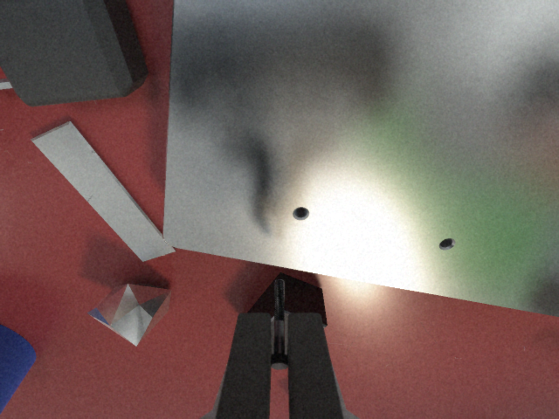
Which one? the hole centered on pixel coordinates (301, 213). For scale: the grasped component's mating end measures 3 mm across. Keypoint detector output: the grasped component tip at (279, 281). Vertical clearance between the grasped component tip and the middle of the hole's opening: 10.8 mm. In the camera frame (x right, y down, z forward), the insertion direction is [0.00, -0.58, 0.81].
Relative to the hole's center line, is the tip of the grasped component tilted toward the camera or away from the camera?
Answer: toward

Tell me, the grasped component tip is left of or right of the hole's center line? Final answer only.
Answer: left

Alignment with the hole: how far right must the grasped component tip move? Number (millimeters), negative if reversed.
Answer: 8

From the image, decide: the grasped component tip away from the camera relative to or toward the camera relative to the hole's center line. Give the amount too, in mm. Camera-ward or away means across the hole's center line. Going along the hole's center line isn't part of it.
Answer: 18 mm away

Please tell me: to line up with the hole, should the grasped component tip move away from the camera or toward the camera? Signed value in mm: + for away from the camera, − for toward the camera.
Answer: -18

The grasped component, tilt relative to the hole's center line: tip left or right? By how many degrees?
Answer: 0°

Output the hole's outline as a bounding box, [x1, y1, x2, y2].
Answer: [294, 208, 307, 218]

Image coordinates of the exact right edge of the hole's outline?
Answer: (307, 213)

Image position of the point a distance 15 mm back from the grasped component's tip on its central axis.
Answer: (279, 327)

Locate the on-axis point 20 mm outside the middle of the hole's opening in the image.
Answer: (305, 260)

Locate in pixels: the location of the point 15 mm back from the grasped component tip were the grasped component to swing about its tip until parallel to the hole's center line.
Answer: (279, 324)

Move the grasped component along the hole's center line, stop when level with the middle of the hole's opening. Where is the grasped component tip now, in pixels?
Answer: (279, 257)
